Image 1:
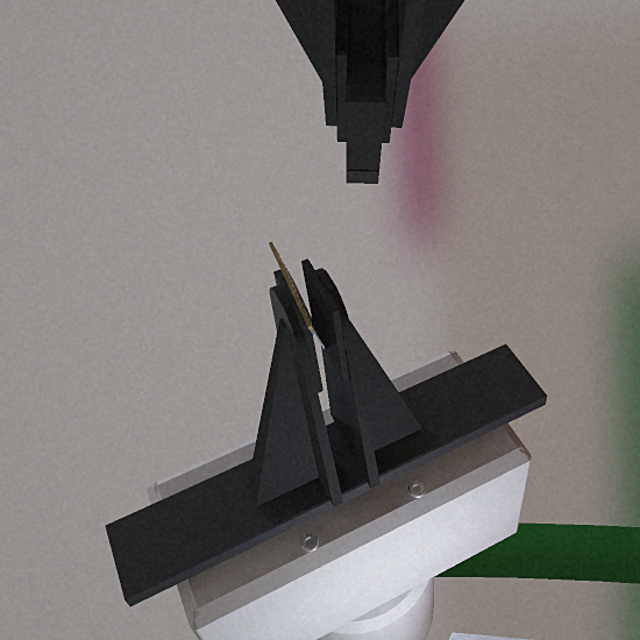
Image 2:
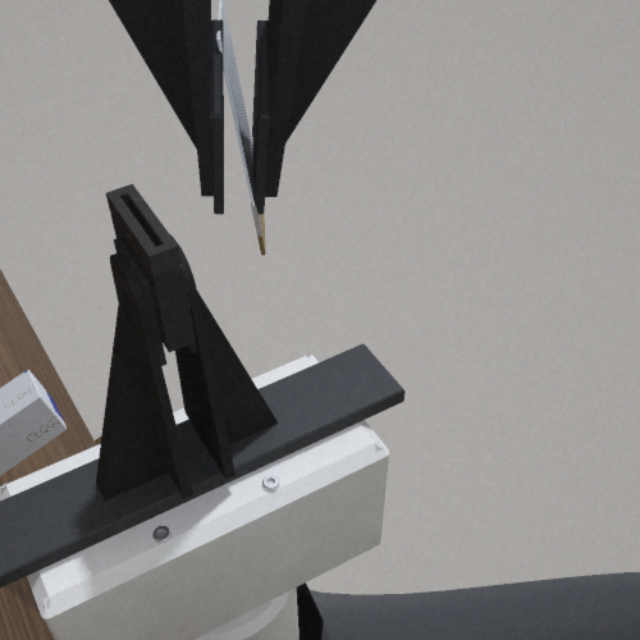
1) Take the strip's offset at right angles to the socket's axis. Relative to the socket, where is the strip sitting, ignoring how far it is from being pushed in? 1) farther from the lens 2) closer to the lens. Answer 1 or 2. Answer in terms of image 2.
2

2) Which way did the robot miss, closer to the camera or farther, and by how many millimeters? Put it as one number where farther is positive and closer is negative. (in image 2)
-23.4 mm

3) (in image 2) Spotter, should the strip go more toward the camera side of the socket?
No

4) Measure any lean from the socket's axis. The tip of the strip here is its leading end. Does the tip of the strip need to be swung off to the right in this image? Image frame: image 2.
No.

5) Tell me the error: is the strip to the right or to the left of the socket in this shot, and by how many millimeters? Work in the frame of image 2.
To the right, 23.8 millimeters

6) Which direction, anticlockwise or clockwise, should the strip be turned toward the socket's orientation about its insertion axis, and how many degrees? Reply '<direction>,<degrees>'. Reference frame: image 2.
anticlockwise,26

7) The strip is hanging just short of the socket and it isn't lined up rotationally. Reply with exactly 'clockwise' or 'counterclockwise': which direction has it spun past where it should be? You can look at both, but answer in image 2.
clockwise

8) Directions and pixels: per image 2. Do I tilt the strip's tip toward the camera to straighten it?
No.

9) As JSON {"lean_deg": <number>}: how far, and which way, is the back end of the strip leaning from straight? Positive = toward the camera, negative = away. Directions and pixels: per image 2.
{"lean_deg": -6}

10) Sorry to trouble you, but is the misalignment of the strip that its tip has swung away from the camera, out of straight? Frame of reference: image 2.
No
